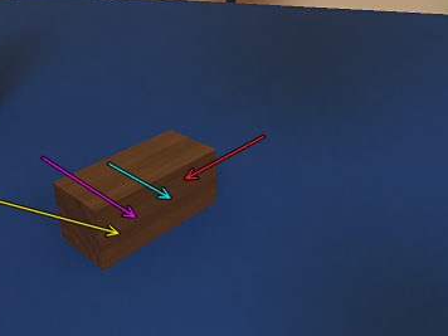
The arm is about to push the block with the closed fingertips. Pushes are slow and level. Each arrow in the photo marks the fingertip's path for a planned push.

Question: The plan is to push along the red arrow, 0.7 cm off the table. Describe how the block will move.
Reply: It slides along with almost no turn.
